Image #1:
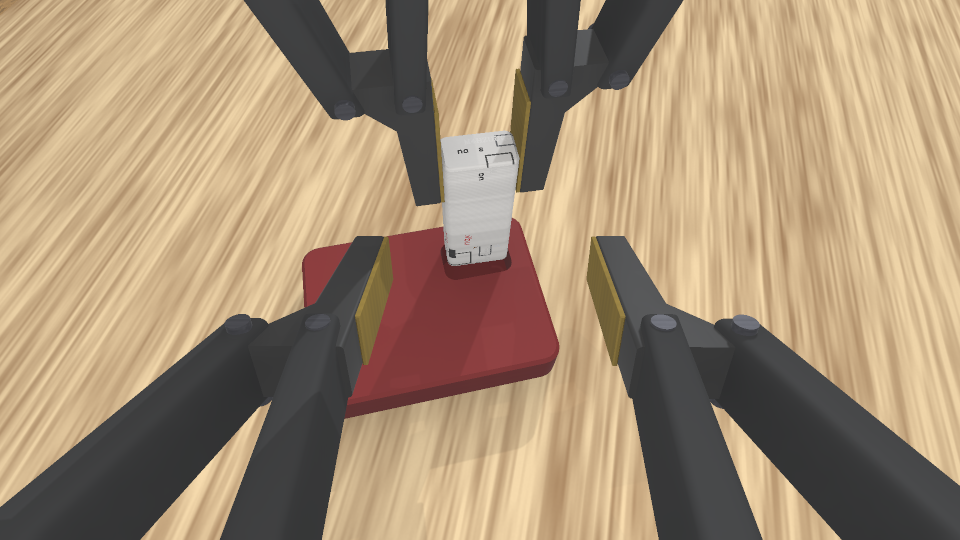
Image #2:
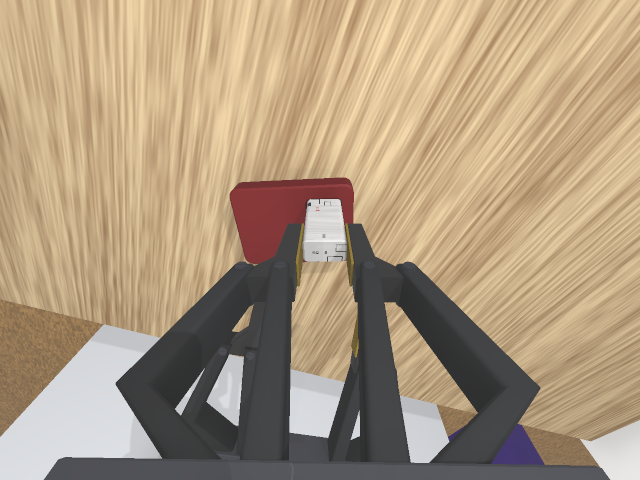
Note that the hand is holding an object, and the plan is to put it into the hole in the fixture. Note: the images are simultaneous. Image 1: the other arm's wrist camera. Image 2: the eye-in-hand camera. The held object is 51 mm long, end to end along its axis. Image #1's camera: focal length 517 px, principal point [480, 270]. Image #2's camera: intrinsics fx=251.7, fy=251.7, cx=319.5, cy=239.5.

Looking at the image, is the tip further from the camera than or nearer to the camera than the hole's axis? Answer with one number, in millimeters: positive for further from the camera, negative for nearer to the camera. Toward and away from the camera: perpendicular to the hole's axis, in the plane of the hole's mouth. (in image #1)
2
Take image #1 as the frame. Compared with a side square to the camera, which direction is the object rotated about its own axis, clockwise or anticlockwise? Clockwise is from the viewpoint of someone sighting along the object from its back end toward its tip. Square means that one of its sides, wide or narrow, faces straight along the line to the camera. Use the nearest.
Anticlockwise
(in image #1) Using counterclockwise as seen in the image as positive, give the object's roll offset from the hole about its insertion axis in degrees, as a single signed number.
-2
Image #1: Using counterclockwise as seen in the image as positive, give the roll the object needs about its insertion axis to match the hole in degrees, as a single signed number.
2
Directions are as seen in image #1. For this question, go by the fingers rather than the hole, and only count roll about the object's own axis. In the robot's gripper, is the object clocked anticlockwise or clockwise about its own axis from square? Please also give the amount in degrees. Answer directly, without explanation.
0°
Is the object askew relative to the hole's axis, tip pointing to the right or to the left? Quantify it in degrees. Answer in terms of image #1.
1° left
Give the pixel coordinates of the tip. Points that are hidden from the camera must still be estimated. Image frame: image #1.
[475, 248]
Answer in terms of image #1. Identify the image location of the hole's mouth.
[475, 256]
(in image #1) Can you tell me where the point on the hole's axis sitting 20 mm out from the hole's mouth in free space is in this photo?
[476, 224]
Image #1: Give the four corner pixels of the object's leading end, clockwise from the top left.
[445, 239], [499, 232], [505, 258], [450, 265]
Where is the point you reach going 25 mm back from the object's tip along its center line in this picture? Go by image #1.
[476, 206]
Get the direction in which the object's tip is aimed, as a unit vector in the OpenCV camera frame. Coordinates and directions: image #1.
[-0.03, 0.51, 0.86]
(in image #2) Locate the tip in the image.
[324, 207]
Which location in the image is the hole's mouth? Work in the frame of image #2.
[323, 209]
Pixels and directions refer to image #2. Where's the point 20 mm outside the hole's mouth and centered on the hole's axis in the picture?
[323, 223]
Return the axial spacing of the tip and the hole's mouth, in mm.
2
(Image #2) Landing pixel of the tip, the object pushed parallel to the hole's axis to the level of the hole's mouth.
[324, 206]
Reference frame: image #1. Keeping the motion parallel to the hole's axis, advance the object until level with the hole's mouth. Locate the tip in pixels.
[475, 251]
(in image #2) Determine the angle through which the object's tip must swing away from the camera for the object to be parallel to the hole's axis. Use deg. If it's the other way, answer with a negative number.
0
